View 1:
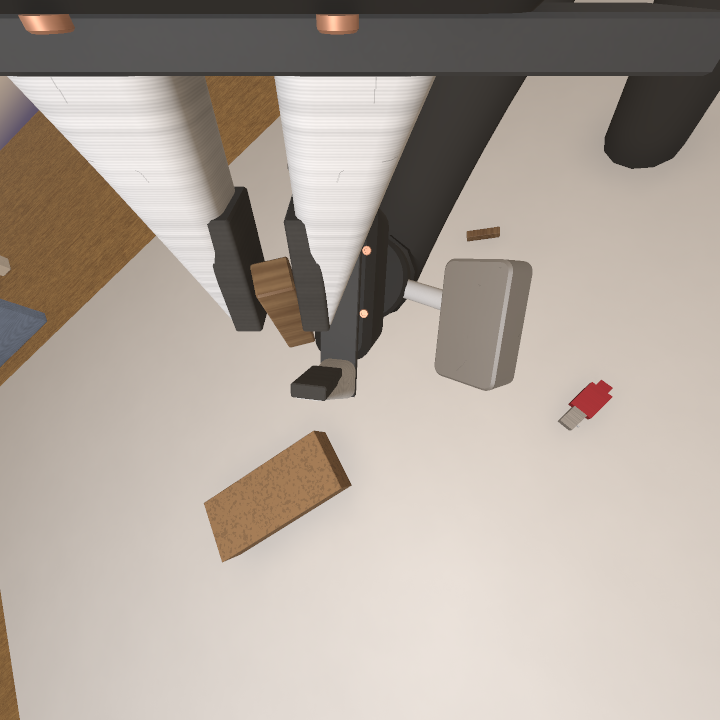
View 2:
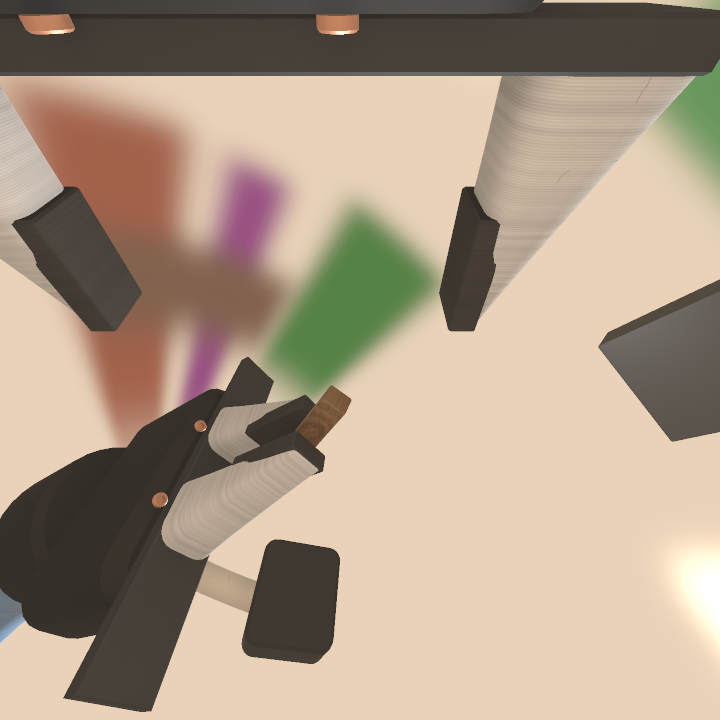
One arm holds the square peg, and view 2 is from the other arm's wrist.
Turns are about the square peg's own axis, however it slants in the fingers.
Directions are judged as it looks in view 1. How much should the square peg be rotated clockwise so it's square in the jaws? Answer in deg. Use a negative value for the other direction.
15
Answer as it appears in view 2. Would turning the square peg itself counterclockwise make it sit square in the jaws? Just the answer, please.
Yes
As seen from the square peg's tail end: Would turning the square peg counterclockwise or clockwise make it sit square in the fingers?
Clockwise
